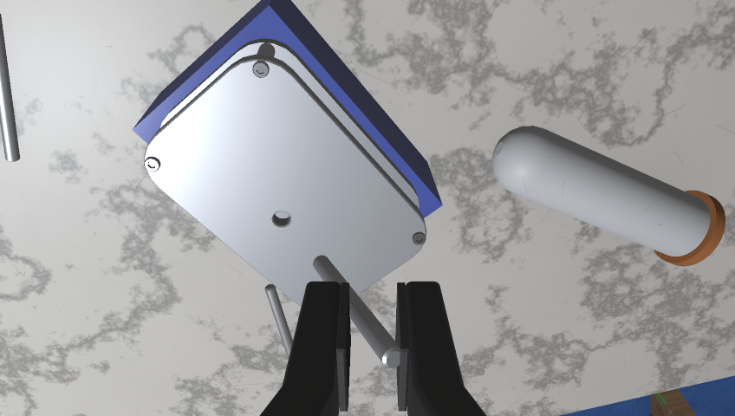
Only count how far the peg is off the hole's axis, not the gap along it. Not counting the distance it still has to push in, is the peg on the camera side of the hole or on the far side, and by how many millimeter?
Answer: On the far side, 4 mm.
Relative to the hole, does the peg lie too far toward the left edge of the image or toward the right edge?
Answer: It lies too far toward the right edge.
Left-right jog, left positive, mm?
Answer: 13 mm
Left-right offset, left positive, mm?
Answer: -13 mm
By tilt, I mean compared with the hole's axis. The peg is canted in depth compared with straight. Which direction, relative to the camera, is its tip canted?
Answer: Away from the camera
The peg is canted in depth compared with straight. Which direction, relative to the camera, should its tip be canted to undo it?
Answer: Toward the camera
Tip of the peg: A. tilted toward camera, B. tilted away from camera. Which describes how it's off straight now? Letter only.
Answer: B
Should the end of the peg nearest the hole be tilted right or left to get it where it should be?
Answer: right
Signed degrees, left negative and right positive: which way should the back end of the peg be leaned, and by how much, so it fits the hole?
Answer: -15°
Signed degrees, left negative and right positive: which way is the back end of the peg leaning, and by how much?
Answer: +15°
